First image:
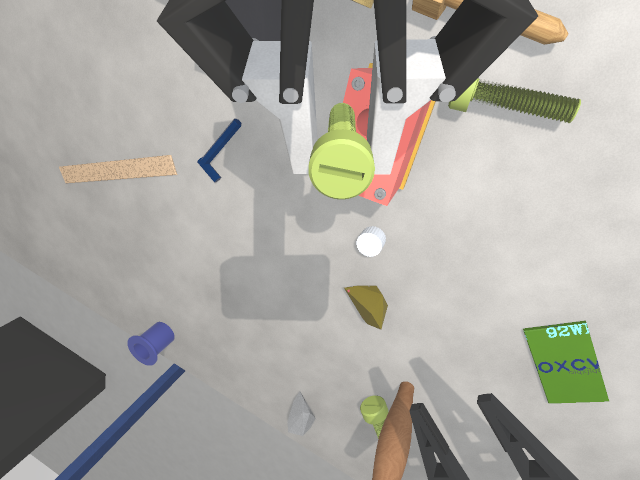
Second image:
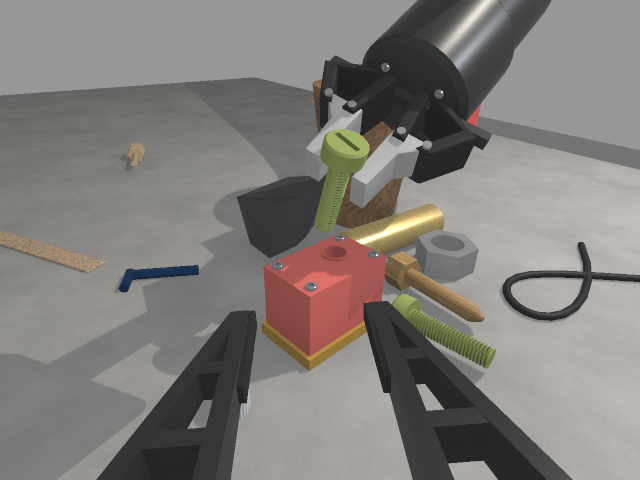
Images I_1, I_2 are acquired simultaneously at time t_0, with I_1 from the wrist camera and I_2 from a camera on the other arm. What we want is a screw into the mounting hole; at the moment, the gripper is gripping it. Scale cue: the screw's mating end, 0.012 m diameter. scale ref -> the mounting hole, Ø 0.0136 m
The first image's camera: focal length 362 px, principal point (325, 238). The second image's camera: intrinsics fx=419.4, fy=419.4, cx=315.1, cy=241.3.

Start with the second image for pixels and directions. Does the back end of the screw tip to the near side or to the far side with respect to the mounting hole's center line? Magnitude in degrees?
20° to the near side
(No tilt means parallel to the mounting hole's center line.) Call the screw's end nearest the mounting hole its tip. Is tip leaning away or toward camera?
away
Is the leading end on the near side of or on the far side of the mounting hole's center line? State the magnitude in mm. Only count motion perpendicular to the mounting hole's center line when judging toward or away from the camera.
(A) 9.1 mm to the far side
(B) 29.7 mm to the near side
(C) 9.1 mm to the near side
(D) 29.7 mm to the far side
A
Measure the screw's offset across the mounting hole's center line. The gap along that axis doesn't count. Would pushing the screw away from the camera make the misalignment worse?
Yes
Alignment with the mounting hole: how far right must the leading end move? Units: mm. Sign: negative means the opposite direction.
6.6
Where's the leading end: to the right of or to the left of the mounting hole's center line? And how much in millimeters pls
6.6 mm left
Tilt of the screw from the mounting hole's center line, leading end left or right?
left
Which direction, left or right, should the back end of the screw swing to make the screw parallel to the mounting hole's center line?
left
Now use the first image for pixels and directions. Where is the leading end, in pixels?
(342, 115)
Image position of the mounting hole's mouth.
(369, 122)
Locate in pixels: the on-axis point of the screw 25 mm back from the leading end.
(341, 135)
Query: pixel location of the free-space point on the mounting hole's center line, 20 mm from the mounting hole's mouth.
(358, 128)
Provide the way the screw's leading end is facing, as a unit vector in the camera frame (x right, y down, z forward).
[0.04, -0.60, 0.80]
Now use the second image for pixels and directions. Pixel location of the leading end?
(324, 225)
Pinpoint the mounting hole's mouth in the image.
(334, 251)
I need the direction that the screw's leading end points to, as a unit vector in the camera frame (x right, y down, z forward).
[-0.17, 0.65, 0.74]
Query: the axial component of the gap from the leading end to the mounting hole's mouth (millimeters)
12.3
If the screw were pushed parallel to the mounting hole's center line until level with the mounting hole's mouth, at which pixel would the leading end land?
(323, 243)
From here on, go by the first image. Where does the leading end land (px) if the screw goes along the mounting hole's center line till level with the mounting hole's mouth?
(350, 112)
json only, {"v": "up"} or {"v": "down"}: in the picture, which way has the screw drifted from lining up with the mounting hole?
{"v": "up"}
